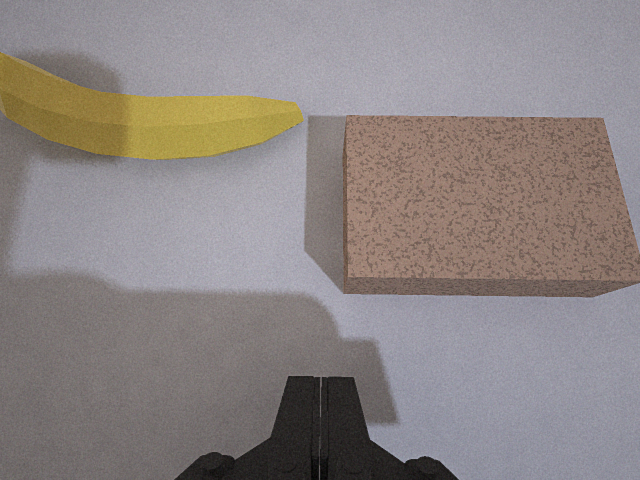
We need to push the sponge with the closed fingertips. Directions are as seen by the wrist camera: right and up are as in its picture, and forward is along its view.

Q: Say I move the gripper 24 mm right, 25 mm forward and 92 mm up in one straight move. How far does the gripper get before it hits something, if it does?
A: About 31 mm

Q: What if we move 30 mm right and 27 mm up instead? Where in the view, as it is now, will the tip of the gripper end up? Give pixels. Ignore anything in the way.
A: (423, 311)

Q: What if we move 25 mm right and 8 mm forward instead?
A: (401, 392)
